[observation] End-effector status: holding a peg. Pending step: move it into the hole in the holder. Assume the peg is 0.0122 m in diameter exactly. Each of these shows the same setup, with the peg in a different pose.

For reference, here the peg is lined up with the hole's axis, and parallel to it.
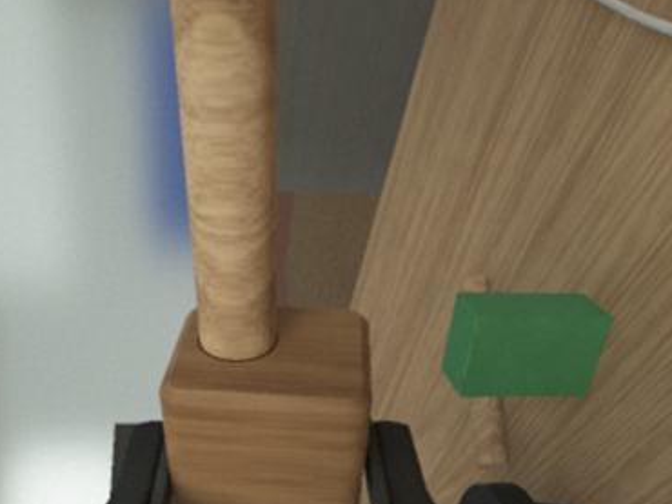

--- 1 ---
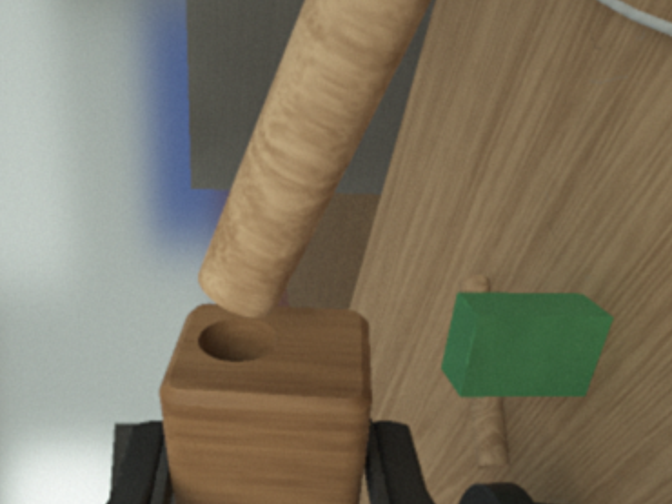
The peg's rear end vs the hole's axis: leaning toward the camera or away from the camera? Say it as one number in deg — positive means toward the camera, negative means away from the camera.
5

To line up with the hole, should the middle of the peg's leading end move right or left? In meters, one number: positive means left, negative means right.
0.0003

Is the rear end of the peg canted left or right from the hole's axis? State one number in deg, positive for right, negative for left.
23

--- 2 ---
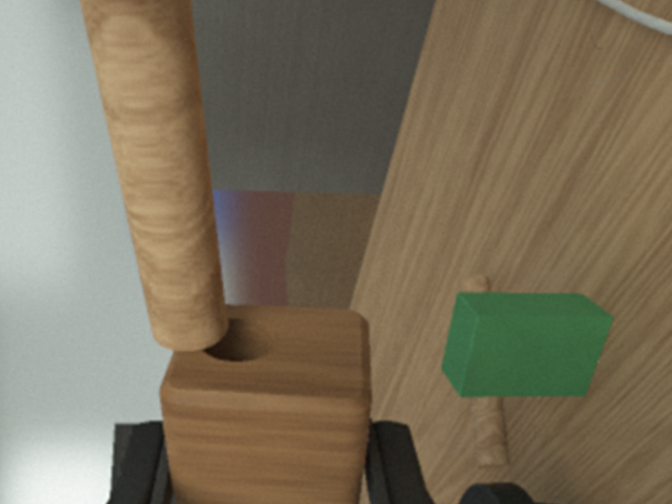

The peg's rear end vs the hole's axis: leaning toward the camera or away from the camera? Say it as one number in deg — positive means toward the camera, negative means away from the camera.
5

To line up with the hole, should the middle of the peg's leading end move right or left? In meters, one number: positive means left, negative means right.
-0.0076

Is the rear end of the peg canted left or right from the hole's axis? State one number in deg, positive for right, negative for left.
-3

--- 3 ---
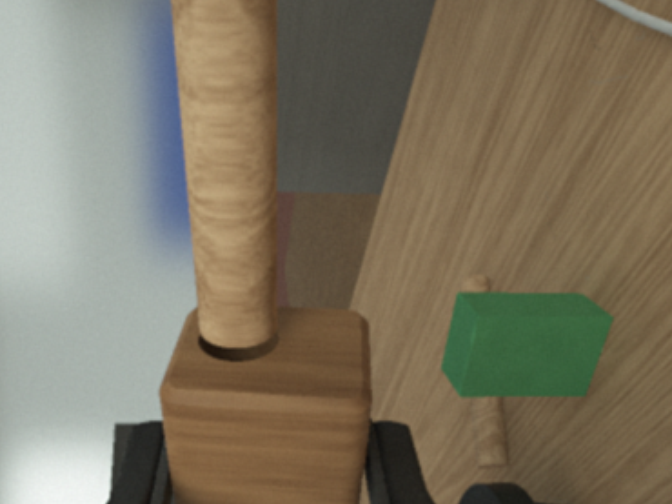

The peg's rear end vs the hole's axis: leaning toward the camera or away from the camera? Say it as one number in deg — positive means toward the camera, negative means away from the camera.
0

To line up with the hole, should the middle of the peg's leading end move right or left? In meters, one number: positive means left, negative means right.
0.0001

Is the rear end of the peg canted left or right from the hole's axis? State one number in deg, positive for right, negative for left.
0

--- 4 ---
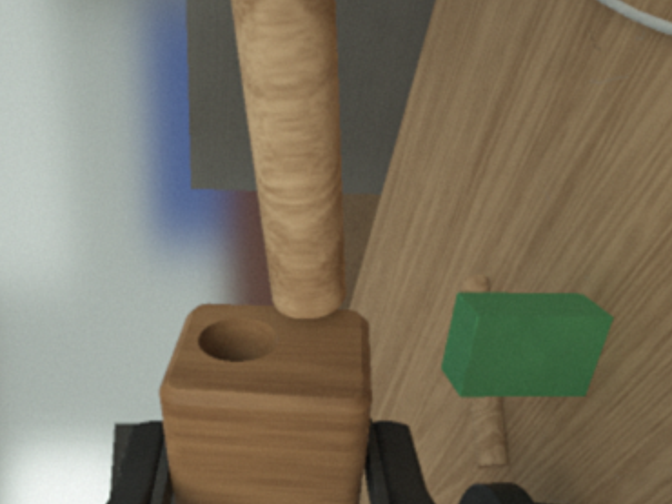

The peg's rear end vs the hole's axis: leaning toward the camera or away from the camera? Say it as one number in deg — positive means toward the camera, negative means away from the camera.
8

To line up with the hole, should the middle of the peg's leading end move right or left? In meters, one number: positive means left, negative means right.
0.0116

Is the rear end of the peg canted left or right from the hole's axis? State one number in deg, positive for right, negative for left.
-6

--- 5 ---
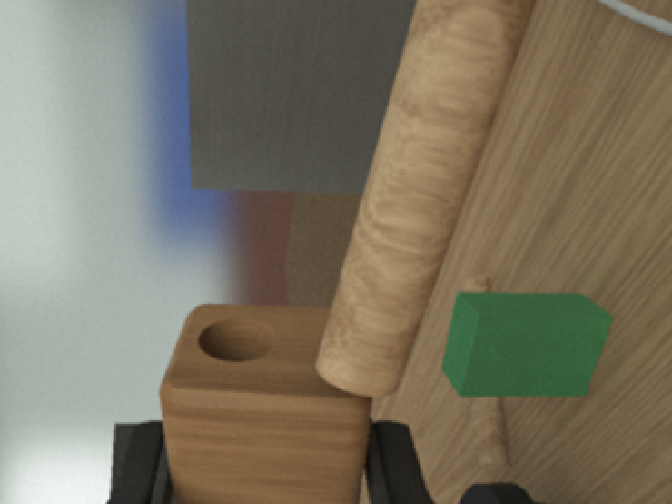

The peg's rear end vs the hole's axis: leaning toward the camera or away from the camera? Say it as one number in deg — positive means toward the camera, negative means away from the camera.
-9

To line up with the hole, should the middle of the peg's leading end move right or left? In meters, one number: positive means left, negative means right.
0.0181

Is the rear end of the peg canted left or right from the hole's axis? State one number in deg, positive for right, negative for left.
12

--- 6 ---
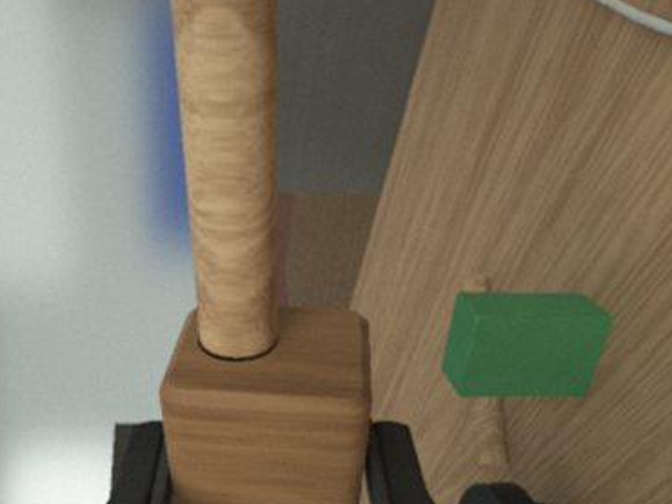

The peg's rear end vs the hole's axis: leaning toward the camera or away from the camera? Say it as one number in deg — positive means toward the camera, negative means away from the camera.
0

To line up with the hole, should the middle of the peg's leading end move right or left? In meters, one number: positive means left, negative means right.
0.0000

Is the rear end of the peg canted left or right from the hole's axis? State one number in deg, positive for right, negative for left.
0
